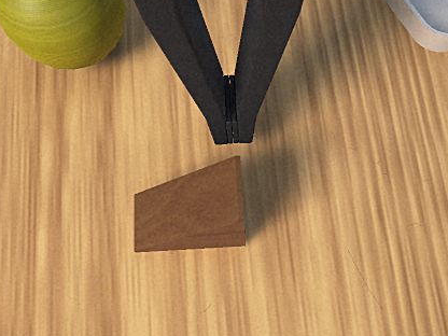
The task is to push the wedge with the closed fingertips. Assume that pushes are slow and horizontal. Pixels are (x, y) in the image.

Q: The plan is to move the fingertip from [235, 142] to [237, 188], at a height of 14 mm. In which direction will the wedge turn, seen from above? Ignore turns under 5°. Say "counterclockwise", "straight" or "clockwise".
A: clockwise
